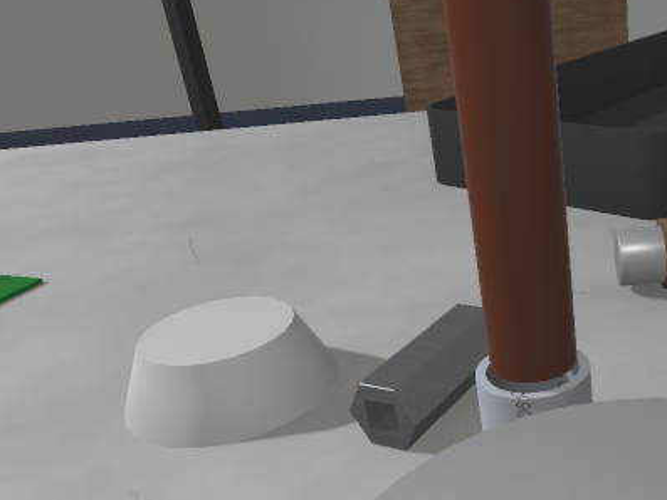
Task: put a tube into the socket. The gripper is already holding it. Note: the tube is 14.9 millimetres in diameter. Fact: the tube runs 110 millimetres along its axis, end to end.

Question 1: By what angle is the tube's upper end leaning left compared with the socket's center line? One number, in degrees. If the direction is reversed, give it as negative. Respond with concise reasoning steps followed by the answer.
Tip at (533, 360)
50 mm back along its center line: (502, 54)
If it were straight, that would be at (502, 54)
The difference has a component of 0.5 px right
At about 7.04 px/mm, that's 0.5 / 7.04 = 0.1 mm
Its upper end leans asin(0.1 / 50) = 0° that way
=> 0
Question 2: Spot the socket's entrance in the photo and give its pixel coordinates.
(532, 368)
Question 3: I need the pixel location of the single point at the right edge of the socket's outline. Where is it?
(579, 363)
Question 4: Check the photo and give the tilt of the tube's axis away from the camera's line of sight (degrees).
61 degrees
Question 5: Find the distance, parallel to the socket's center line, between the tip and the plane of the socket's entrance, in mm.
1.6 mm
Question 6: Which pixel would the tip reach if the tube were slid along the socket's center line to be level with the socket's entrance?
(534, 368)
